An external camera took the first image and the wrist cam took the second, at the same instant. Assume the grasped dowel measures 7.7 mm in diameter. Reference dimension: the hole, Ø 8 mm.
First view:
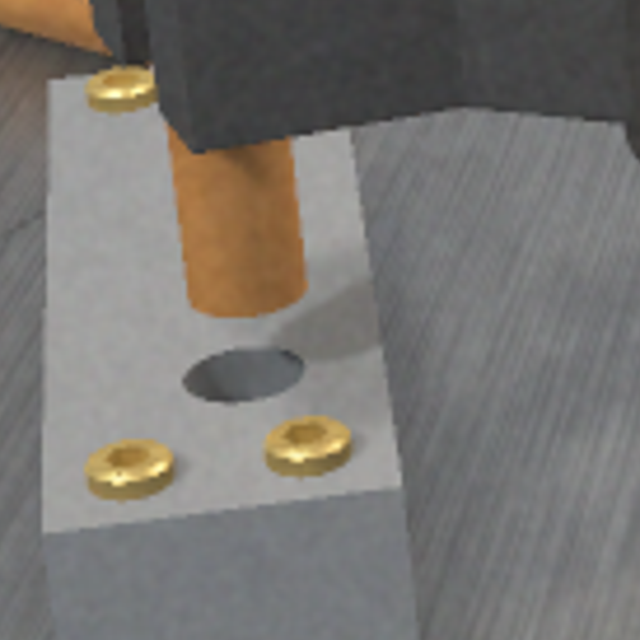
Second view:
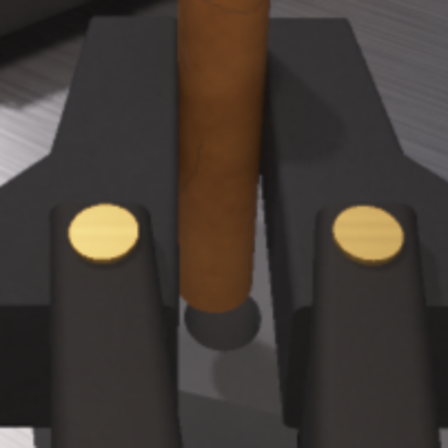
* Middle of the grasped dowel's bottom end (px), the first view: (248, 291)
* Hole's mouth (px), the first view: (244, 374)
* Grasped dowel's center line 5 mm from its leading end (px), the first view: (239, 222)
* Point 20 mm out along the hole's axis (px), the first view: (210, 97)
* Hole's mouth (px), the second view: (222, 317)
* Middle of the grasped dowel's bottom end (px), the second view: (213, 279)
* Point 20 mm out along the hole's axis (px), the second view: (228, 175)
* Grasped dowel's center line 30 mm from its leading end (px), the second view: (222, 41)
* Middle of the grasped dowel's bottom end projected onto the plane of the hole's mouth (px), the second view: (212, 322)
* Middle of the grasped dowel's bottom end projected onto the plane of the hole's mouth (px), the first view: (258, 378)

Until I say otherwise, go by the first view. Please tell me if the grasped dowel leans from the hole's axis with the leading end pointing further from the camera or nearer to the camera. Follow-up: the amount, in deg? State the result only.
0°

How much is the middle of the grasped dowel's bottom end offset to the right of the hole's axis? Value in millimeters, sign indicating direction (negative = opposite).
0.9

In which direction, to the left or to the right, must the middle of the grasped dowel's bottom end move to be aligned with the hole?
Left

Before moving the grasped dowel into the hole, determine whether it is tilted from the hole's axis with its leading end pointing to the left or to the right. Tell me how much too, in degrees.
0°

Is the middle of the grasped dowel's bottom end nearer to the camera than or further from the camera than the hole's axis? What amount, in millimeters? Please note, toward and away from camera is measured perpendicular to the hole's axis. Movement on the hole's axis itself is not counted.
Nearer, 0.9 mm

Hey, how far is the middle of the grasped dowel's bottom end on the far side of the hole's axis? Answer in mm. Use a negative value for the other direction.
-0.9
